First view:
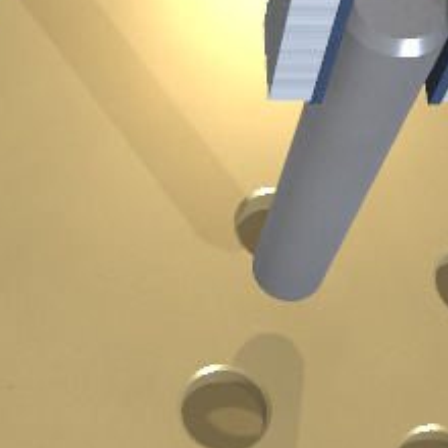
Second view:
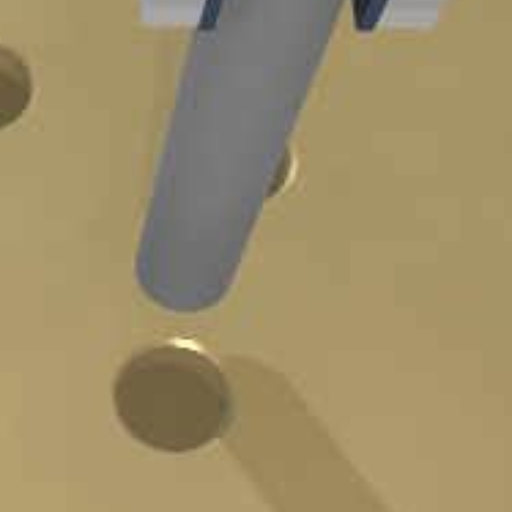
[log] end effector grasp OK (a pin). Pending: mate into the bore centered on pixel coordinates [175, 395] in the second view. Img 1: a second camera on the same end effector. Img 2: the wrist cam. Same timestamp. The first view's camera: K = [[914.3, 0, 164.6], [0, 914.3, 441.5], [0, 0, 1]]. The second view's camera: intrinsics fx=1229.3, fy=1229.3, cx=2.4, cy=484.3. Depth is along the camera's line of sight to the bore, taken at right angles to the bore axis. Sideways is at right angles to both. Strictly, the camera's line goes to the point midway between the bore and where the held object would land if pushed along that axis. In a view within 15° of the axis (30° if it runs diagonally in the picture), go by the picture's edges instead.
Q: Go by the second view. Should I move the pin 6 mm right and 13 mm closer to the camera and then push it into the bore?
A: Yes. It's already straight, so go ahead.
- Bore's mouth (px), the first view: (277, 225)
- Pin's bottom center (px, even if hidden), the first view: (286, 271)
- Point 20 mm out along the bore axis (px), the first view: (296, 163)
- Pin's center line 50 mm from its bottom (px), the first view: (359, 98)
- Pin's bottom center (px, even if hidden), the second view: (182, 273)
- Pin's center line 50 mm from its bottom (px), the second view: (266, 13)
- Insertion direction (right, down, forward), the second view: [-0.04, 0.30, 0.95]
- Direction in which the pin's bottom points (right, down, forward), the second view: [-0.03, 0.34, 0.94]
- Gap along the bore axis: 8 mm
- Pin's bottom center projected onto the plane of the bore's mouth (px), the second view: (171, 299)
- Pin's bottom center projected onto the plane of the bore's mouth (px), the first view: (279, 291)
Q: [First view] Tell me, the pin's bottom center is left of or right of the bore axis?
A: Right
